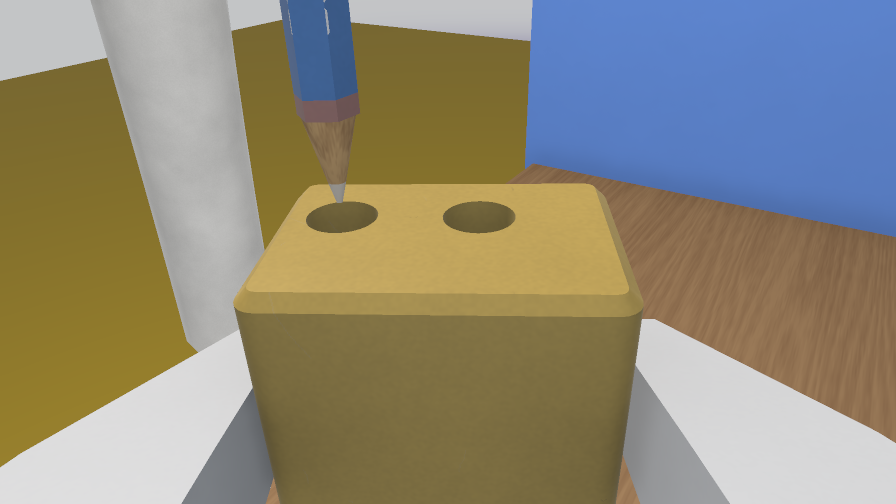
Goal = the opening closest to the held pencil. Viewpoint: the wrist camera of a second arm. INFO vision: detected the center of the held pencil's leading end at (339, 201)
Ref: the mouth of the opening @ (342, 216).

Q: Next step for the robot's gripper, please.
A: It's lined up and straight, so guide it straight in.

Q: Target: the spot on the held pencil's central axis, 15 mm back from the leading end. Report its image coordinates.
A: (325, 91)

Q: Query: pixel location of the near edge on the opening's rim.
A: (344, 232)

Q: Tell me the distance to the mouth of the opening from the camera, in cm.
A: 8.8 cm

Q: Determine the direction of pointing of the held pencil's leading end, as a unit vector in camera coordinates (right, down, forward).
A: [0.04, 0.88, 0.48]

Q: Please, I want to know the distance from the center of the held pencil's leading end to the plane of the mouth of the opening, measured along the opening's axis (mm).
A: 2.0

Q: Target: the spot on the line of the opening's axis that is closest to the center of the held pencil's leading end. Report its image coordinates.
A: (340, 203)

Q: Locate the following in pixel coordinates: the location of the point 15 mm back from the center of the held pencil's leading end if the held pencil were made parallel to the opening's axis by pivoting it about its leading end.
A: (326, 91)

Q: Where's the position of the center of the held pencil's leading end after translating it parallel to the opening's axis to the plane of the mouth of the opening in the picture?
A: (341, 215)

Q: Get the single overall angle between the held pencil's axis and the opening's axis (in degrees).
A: 0
